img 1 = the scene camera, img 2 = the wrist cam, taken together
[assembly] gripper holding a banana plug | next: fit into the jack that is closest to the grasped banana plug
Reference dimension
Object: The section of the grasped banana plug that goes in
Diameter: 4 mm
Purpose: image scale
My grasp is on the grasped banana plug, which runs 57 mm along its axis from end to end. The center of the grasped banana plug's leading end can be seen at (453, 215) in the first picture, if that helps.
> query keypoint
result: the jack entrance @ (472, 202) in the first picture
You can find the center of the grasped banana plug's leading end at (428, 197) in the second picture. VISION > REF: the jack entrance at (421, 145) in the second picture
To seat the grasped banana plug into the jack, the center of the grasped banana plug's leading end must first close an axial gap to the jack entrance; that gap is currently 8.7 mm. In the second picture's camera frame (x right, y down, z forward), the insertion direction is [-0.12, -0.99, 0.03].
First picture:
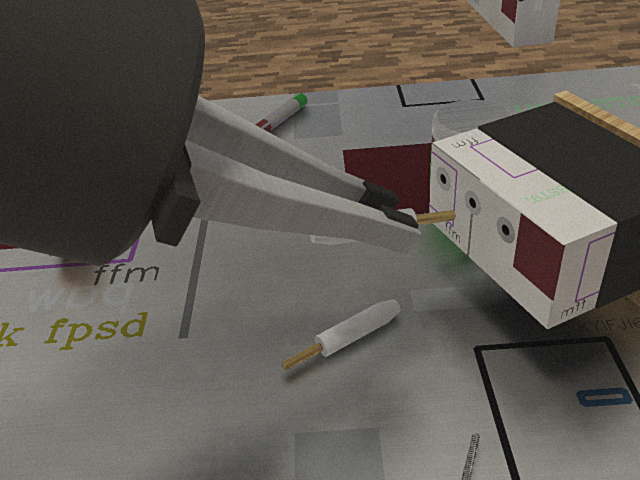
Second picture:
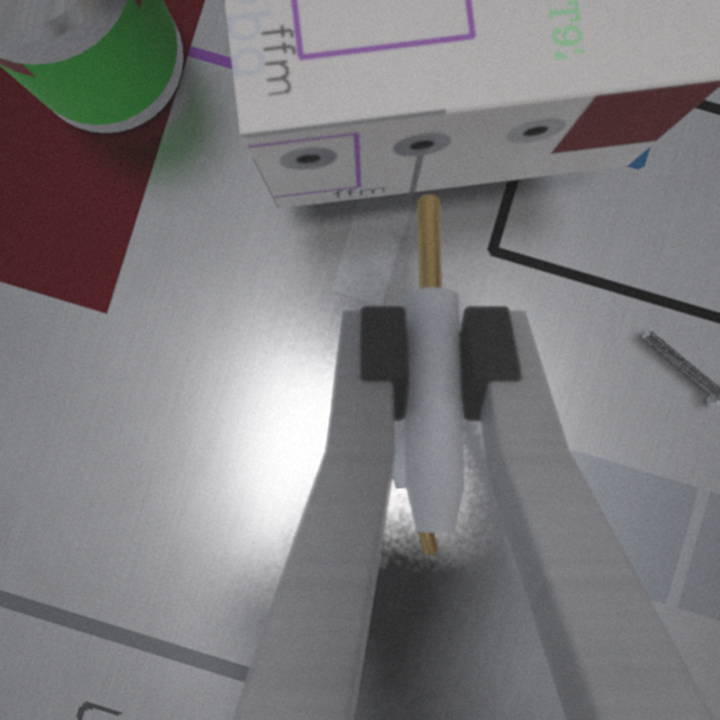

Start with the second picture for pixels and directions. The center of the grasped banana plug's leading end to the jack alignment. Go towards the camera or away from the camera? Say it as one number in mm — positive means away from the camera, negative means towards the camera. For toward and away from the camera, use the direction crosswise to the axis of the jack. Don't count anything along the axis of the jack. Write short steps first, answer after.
The second picture: tip at (428, 197), jack at (421, 145)
The first picture: tip at (453, 215), jack at (472, 202)
Let g be the gap along the axis, d the offset away from the second picture's camera, and s the offset to the right in the second picture
s ≈ 0.0 mm
In the second picture it looks 8.9 mm out along the axis: 0.94 g + 0.35 d = 8.9
In the first picture it looks 1.9 mm across the axis (down is positive): 0.82 d + 0.57 s = 1.9
Solving: g = 8.6 mm, d = 2.3 mm
Final answer: -2.3
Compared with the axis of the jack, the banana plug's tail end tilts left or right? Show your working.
Tip at (428, 197)
50 mm back along its center line: (434, 486)
If it were straight, that would be at (463, 480)
The difference has a component of 28.7 px left
At about 5.99 px/mm, that's 28.7 / 5.99 = 4.8 mm
Its tail end leans asin(4.8 / 50) = 6° that way, so its tip points right
Final answer: left
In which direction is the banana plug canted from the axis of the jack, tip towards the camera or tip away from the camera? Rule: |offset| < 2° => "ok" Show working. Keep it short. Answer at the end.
If it were straight, the banana plug would be seen about 74° from end-on
It's seen about 64° from end-on
Its tail end leans 74 - 64 = 10° towards the camera, so its tip points away from the camera
Final answer: away
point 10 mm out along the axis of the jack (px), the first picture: (450, 210)
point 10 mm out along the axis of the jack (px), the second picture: (429, 201)
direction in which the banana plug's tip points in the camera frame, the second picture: [0.00, -0.98, 0.18]
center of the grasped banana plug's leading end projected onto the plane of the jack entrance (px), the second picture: (422, 149)
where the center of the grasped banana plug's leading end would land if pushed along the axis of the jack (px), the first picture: (472, 208)
